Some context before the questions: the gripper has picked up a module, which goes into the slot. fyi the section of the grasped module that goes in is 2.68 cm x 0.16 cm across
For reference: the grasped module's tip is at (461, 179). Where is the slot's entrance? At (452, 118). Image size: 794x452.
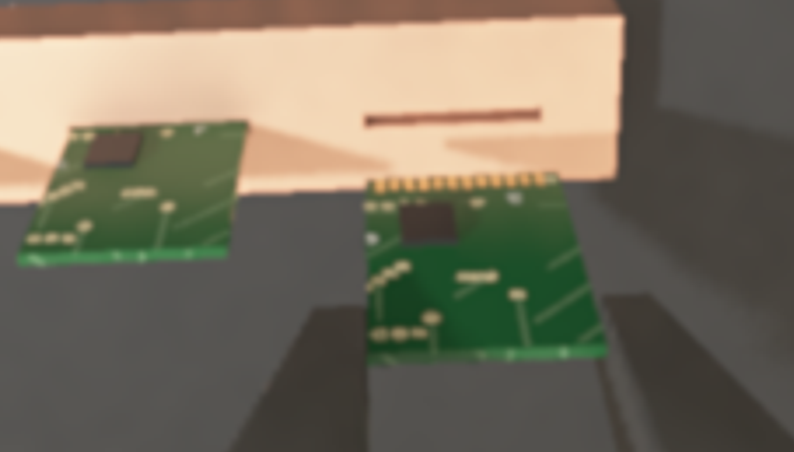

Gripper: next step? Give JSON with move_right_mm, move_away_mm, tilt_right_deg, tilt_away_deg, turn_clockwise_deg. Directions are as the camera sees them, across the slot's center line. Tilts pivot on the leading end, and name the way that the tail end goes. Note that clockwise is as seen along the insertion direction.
{"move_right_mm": 0.0, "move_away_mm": 0.0, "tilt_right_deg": 0, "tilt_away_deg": 1, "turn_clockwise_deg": 0}
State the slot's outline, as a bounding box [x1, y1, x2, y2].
[363, 109, 541, 128]
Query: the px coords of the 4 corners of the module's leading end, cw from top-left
(365, 177), (557, 170), (557, 180), (366, 188)
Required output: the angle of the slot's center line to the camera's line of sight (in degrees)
25°
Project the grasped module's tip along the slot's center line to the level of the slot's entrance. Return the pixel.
(452, 118)
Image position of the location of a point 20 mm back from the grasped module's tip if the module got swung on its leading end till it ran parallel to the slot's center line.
(472, 251)
